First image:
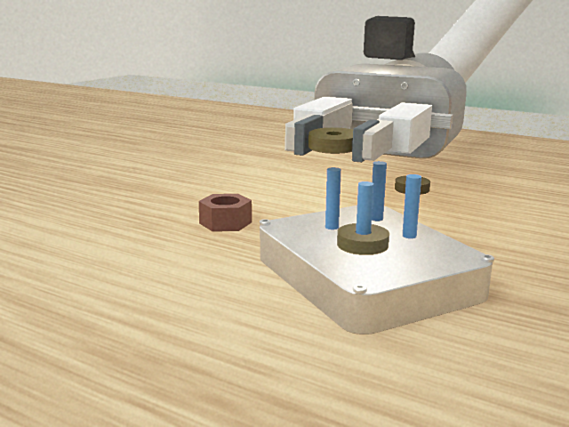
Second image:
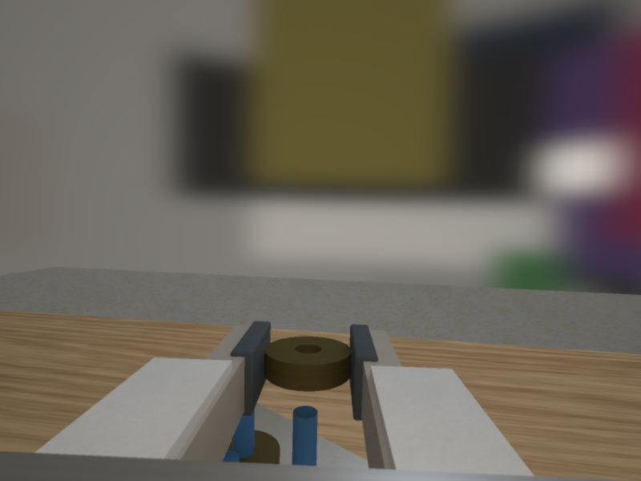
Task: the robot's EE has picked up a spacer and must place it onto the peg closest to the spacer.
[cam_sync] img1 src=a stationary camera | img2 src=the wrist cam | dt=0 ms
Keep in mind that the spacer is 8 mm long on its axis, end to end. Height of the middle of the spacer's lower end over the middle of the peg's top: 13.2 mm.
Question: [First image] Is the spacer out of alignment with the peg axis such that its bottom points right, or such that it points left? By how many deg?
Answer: 1° right
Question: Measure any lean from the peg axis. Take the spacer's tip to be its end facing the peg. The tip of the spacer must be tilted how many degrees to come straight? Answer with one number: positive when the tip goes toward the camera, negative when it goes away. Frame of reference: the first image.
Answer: +2°
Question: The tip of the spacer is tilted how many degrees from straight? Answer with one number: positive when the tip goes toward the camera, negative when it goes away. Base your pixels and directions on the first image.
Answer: -2°
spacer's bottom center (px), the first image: x=333, y=147
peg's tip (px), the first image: x=334, y=169
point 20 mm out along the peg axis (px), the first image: x=335, y=135
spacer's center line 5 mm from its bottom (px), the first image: x=333, y=138
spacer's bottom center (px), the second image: x=307, y=372
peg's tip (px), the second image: x=305, y=412
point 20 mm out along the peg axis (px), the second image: x=306, y=353
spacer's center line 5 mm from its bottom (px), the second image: x=308, y=358
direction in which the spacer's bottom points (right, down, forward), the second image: [-0.02, 1.00, 0.03]
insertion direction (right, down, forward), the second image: [-0.02, 1.00, 0.06]
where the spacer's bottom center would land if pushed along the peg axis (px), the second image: x=306, y=411
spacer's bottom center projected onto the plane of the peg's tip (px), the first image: x=333, y=169
